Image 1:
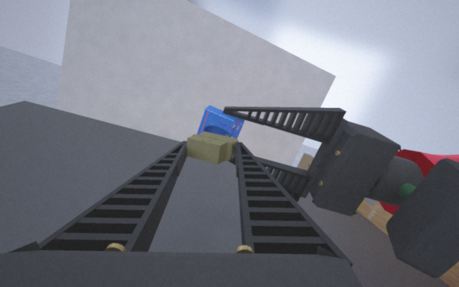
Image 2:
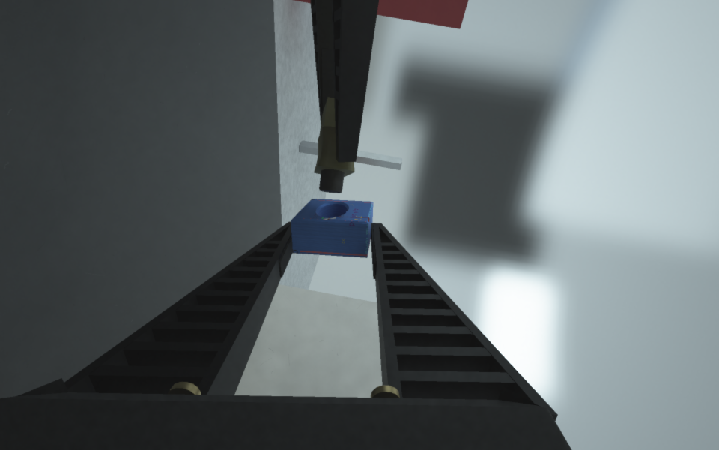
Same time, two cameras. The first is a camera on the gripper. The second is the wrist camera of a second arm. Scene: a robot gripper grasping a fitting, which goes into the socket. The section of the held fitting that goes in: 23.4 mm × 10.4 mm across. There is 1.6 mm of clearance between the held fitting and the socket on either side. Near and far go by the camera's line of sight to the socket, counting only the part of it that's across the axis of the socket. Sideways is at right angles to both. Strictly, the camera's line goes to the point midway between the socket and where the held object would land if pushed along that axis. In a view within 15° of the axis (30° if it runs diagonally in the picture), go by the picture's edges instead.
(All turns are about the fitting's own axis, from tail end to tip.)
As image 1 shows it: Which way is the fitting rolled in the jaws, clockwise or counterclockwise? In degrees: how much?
Clockwise, 7°

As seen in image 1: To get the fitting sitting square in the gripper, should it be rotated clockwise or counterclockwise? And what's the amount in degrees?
Counterclockwise, 7°
